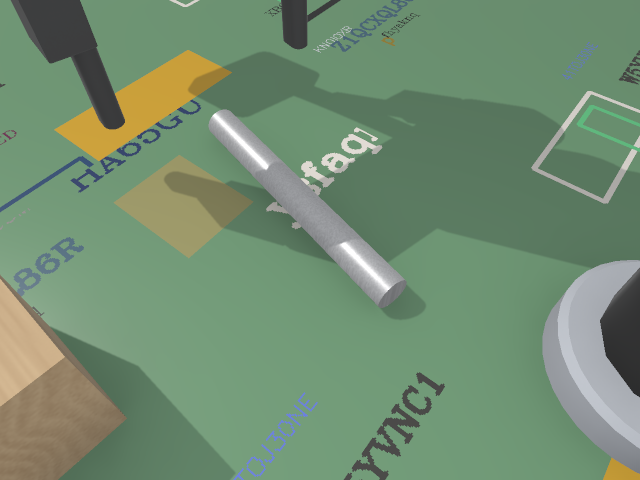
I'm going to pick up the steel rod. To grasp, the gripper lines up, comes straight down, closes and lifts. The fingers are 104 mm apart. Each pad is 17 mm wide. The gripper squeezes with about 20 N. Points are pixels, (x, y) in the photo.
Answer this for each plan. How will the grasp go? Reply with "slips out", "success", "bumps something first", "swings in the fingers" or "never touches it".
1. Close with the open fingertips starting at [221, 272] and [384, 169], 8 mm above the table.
success
